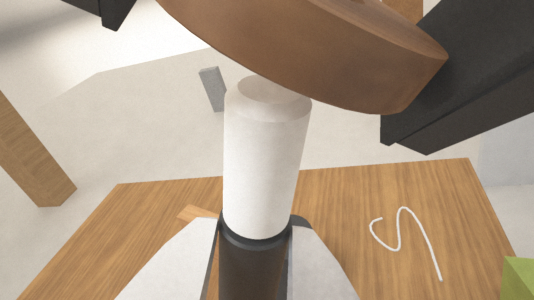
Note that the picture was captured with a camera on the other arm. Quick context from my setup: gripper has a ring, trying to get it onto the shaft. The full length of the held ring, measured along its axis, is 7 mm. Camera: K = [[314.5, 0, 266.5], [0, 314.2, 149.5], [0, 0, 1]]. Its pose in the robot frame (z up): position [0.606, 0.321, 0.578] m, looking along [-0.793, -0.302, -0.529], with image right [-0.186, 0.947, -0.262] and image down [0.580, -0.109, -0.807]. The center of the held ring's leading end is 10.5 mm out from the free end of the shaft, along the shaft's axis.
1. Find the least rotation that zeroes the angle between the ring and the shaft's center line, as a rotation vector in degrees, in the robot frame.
[19, 2, -1]
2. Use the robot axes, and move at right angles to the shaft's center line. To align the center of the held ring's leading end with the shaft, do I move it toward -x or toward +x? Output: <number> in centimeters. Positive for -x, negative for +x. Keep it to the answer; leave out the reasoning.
0.25
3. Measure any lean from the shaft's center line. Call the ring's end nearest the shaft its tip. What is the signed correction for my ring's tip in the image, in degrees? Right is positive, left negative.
19°
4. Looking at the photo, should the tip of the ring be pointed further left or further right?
It should be pointed further right.
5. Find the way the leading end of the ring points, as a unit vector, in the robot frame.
[0.04, -0.64, -0.77]
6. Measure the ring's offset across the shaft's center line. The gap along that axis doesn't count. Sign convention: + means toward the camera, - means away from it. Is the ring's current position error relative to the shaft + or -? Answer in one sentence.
The error is +.
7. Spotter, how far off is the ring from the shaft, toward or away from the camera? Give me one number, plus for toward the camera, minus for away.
+2.7 mm
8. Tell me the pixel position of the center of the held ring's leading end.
(286, 27)
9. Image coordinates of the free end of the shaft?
(270, 87)
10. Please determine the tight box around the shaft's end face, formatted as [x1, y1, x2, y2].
[237, 74, 302, 103]
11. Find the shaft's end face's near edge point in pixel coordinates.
(267, 103)
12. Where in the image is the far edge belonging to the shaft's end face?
(271, 74)
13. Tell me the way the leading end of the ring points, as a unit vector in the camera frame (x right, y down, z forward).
[-0.42, 0.71, 0.57]
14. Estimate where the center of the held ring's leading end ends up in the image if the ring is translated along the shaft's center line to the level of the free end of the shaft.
(277, 96)
